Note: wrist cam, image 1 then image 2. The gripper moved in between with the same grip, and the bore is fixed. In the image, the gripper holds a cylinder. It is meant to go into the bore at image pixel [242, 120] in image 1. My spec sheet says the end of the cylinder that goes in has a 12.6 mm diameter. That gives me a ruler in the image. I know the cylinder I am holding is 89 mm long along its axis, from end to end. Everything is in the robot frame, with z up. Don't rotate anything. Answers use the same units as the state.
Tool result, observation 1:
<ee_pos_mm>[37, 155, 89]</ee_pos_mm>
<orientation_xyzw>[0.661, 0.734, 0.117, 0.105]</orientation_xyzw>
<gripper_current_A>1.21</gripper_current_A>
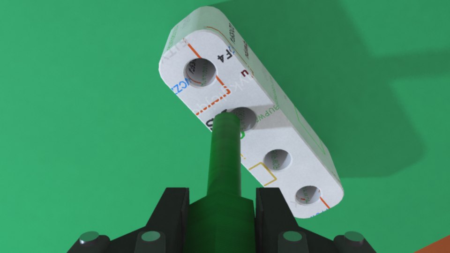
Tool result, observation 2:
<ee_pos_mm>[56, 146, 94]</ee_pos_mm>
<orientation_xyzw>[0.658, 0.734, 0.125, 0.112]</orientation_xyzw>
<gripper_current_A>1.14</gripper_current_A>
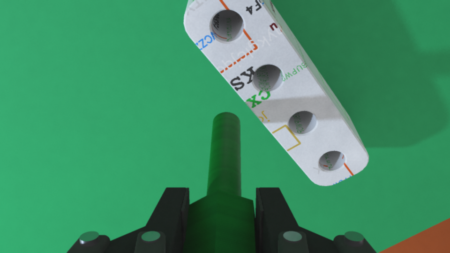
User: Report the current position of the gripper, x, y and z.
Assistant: [56, 146, 94]
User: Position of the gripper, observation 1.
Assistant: [37, 155, 89]
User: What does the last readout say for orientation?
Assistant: [0.658, 0.734, 0.125, 0.112]
